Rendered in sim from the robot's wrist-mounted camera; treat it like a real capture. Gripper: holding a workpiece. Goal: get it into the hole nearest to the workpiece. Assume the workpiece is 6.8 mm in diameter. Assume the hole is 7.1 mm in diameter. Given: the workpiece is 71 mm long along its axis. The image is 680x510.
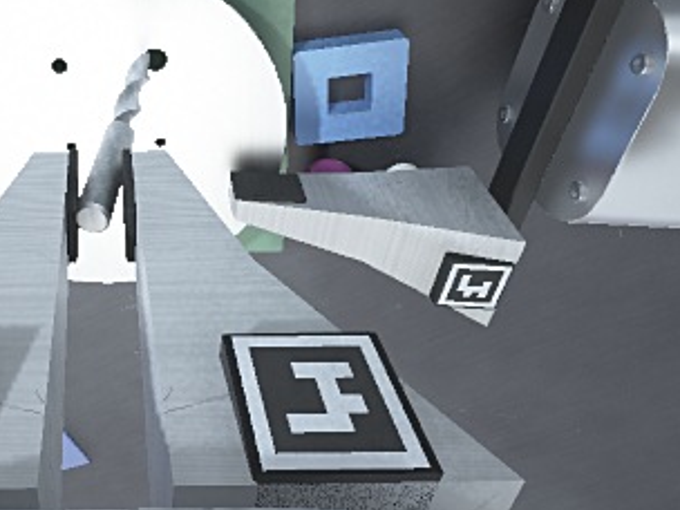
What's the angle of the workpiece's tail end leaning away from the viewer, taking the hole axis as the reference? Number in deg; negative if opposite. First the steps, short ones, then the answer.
If it were straight, the workpiece would be seen about 25° from end-on
It's seen about 25° from end-on
Its tail end leans 25 - 25 = 0°
Final answer: 0
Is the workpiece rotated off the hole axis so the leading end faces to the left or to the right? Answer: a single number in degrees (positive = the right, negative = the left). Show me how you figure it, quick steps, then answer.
Leading end at (143, 62)
50 mm back along its center line: (111, 159)
If it were straight, that would be at (141, 164)
The difference has a component of 30.2 px to the left
At about 4.85 px/mm, that's 30.2 / 4.85 = 6.2 mm
Its tail end leans asin(6.2 / 50) = 7° that way, so its leading end points to the right
Final answer: +7
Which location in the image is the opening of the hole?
(155, 59)
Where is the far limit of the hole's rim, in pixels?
(155, 71)
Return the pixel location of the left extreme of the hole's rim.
(142, 59)
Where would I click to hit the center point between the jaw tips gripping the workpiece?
(100, 173)
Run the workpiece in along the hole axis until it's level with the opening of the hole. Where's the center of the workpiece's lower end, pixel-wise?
(143, 62)
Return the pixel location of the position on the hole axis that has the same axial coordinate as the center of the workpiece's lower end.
(155, 60)
